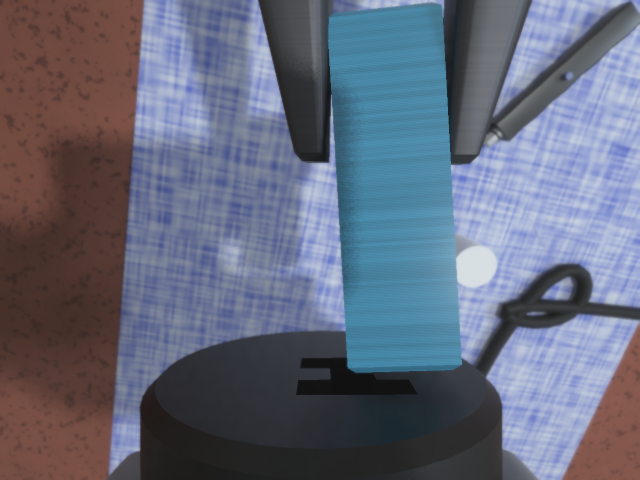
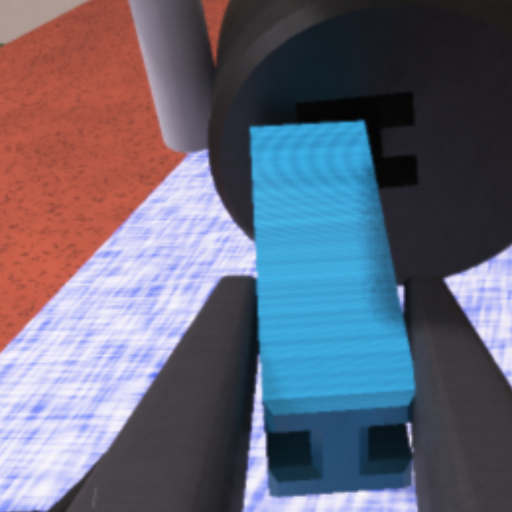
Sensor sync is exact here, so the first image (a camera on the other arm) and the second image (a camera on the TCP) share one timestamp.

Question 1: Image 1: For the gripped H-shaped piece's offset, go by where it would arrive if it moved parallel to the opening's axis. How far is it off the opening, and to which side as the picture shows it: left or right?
7.8 mm to the right
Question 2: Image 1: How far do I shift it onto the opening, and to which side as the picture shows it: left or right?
7.8 mm to the left
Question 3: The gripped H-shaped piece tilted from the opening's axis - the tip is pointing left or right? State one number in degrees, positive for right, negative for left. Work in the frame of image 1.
3
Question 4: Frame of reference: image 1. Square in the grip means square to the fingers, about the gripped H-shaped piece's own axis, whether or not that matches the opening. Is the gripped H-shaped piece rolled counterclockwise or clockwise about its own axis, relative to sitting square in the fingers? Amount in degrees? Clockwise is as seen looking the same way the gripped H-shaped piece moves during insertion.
0°
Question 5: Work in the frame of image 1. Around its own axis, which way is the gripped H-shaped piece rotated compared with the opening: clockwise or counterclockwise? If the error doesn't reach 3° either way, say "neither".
clockwise
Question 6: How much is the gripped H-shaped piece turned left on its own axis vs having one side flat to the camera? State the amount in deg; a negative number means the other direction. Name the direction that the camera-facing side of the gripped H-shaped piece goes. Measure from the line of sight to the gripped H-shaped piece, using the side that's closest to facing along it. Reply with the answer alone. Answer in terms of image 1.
-5
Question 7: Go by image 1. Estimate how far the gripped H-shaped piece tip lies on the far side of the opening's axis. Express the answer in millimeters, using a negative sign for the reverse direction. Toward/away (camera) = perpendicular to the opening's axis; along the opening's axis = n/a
2.1
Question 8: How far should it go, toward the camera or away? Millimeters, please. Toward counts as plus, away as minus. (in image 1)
+2.1 mm
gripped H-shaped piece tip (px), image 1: (398, 356)
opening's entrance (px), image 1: (352, 373)
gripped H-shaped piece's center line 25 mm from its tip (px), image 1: (390, 208)
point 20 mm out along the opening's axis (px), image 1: (351, 253)
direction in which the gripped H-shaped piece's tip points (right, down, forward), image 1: [0.06, 1.00, 0.02]
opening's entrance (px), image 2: (358, 145)
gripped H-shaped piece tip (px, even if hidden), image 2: (307, 165)
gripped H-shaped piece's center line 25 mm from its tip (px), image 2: (320, 275)
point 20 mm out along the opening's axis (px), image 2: (365, 229)
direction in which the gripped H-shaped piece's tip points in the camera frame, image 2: [-0.09, -0.62, 0.78]
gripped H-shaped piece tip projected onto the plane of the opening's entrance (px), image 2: (307, 155)
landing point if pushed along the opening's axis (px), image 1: (398, 371)
